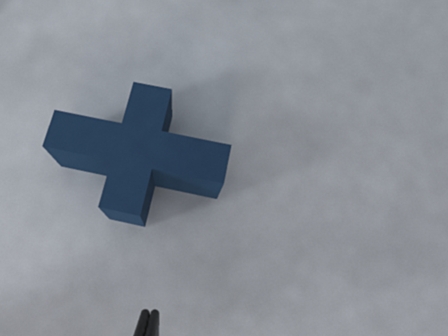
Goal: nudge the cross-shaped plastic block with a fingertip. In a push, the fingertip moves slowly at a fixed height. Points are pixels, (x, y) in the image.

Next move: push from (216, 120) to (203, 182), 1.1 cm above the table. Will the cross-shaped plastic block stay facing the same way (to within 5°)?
No
